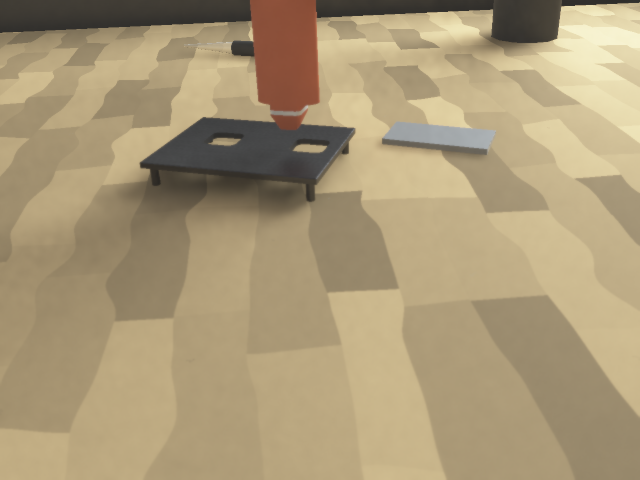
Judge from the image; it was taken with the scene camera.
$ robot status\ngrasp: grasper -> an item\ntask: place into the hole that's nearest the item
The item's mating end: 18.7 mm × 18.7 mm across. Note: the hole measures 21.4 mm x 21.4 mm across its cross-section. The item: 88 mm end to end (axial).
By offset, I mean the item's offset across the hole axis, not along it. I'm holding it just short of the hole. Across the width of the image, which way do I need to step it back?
To the right.
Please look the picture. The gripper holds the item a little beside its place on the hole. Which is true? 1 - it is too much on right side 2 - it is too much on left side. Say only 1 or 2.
2
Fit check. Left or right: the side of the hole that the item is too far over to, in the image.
Left
